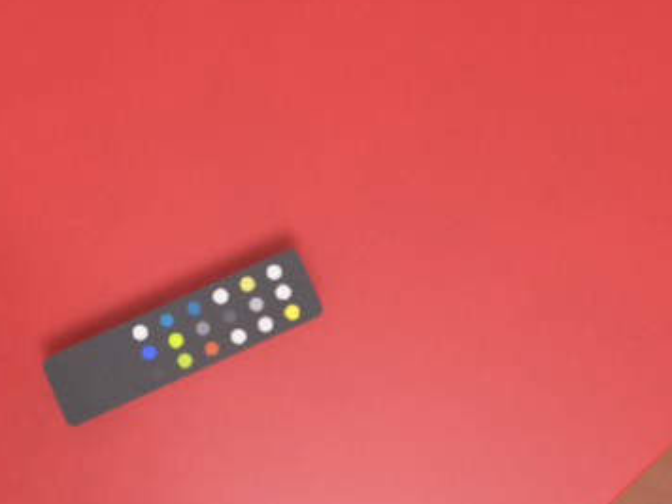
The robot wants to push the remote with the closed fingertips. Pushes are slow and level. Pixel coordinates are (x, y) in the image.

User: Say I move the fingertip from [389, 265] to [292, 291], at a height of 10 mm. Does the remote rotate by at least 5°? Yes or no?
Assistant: No
